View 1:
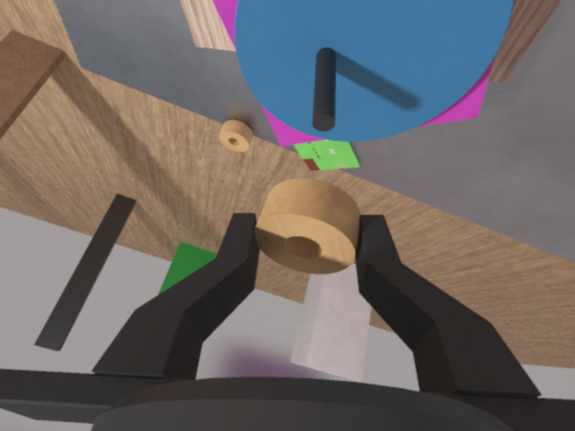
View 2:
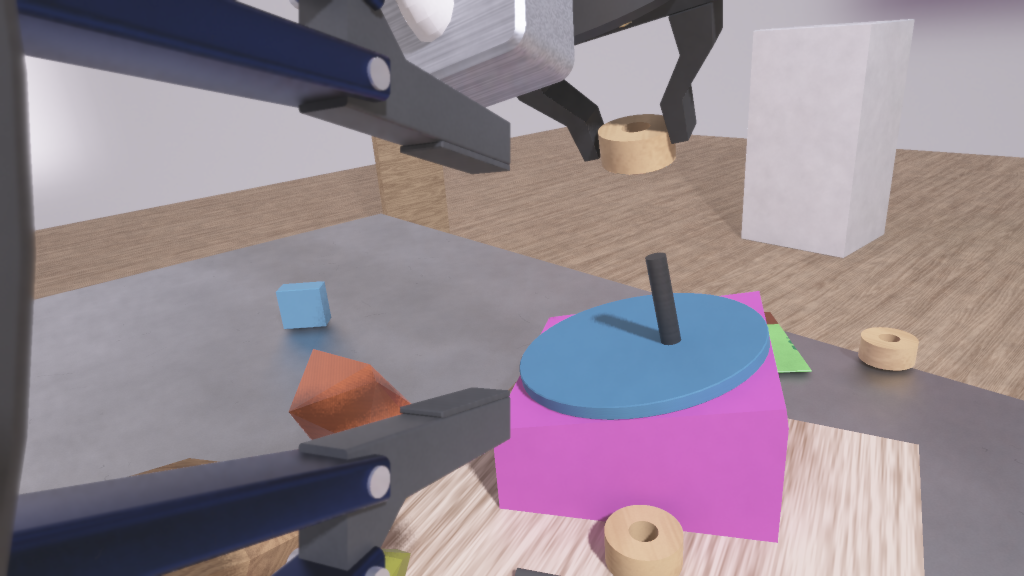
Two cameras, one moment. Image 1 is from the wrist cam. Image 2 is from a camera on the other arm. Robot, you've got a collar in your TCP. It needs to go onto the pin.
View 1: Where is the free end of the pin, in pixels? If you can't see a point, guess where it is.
x=323, y=123

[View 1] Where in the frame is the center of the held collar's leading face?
x=312, y=211

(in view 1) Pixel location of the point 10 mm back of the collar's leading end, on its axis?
x=305, y=237

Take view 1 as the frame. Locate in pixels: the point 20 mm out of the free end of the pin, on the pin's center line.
x=322, y=163

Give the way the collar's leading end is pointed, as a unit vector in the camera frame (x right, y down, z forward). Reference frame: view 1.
[0.26, -0.77, 0.59]

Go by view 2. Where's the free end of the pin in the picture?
x=655, y=256

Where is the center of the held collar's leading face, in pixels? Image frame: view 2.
x=638, y=159

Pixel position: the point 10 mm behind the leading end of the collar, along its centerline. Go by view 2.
x=636, y=136

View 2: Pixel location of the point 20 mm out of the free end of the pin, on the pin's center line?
x=647, y=212

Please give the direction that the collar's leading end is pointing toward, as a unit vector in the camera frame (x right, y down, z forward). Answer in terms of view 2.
[0.17, 0.84, 0.52]

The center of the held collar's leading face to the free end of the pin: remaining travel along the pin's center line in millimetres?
44 mm

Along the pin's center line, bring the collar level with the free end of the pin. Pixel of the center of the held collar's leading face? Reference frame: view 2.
x=656, y=261

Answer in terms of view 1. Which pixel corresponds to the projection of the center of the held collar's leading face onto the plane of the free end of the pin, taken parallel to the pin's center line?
x=317, y=111

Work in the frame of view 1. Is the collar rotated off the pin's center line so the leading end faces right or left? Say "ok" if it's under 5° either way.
Right

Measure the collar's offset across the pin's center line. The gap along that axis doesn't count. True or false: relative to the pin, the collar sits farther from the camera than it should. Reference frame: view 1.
False

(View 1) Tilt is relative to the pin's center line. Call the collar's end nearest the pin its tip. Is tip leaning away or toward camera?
away

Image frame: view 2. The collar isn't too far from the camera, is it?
No, it isn't.

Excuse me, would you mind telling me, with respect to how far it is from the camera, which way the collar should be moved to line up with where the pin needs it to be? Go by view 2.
Farther from the camera
